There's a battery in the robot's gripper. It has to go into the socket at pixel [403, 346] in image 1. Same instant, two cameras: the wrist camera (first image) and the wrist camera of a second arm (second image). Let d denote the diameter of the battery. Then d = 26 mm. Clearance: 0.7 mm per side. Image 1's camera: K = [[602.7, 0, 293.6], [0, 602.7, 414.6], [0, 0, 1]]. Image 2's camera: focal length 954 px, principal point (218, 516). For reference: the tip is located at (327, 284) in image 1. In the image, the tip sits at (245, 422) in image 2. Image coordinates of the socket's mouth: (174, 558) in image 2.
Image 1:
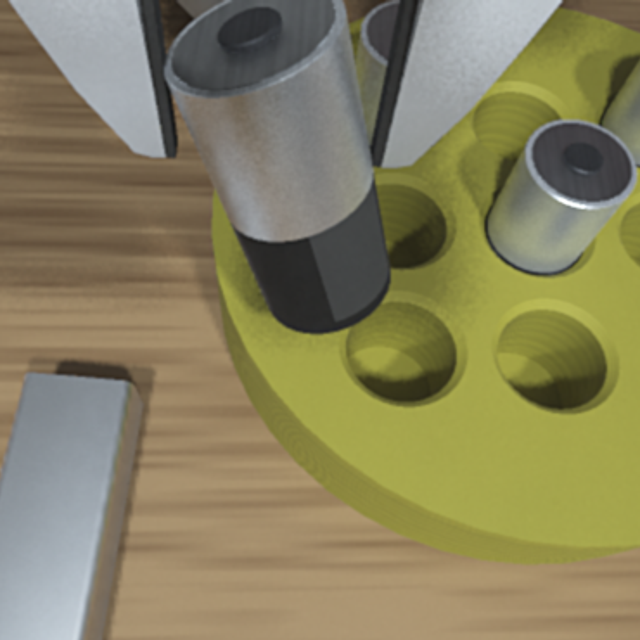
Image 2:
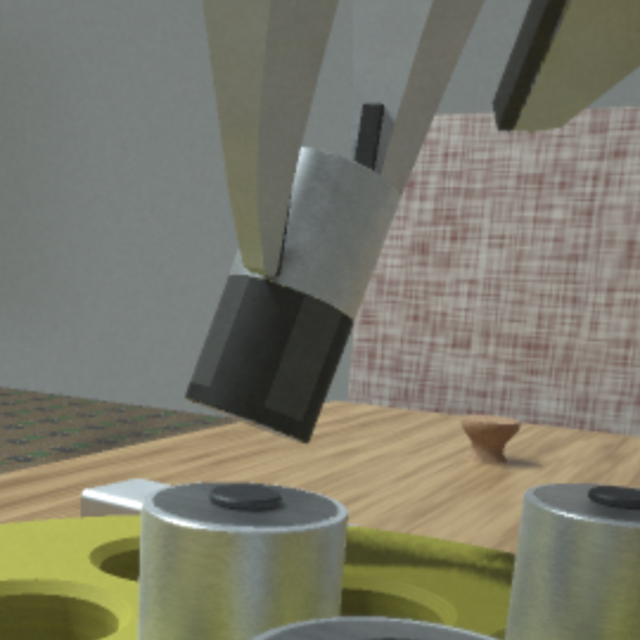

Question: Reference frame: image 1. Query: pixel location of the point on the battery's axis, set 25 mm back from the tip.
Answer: (297, 185)

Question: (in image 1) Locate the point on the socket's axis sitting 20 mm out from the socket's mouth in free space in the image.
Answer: (424, 302)

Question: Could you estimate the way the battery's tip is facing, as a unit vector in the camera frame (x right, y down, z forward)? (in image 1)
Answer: [0.25, 0.50, 0.83]

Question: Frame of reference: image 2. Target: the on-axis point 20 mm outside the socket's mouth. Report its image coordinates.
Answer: (178, 451)

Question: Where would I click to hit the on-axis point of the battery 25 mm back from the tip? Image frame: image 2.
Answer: (291, 300)

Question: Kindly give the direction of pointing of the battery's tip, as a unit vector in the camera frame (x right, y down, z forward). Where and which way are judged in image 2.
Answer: [-0.35, 0.93, 0.07]

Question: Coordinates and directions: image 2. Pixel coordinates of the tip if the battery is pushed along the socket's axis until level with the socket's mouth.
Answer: (239, 536)

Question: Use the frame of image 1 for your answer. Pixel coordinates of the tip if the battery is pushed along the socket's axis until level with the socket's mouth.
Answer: (317, 339)

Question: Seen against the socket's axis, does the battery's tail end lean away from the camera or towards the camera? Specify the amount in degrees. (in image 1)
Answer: 3.8° away

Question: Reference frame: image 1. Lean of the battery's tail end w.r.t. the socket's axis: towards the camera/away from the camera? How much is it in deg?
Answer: 3.8° away

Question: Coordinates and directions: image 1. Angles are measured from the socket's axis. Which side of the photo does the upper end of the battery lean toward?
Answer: The left.

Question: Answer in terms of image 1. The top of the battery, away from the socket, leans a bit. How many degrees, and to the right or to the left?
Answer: 20.0° to the left

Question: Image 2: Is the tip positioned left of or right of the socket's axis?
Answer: right

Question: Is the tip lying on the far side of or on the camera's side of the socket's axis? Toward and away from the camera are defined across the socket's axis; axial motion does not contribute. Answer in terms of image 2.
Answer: far side

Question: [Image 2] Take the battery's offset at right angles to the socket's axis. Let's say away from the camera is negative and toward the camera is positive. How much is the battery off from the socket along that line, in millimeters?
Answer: -17 mm
